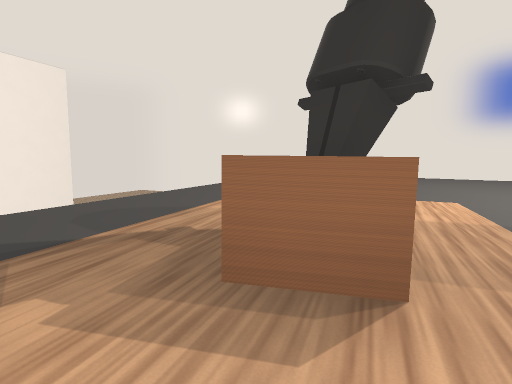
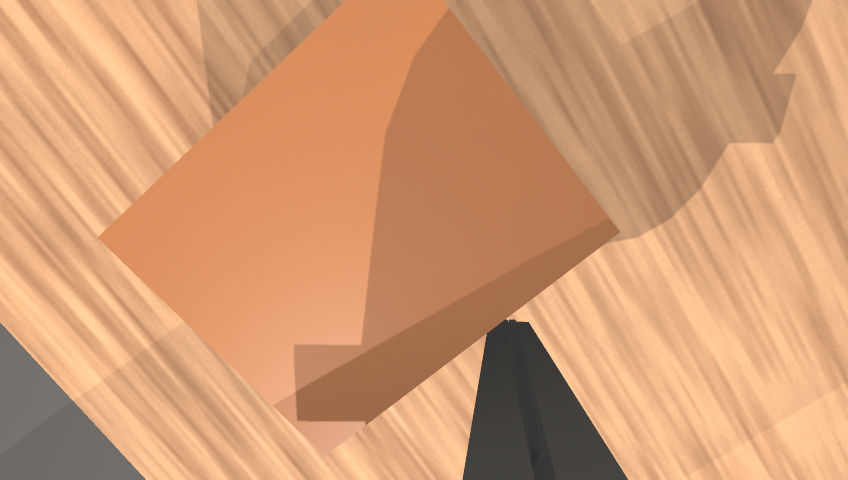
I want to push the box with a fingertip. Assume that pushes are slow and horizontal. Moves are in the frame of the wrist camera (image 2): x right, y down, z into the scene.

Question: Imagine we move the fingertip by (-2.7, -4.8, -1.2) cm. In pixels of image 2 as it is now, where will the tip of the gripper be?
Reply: (407, 153)

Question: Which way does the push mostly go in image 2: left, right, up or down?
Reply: up

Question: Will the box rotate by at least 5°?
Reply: Yes
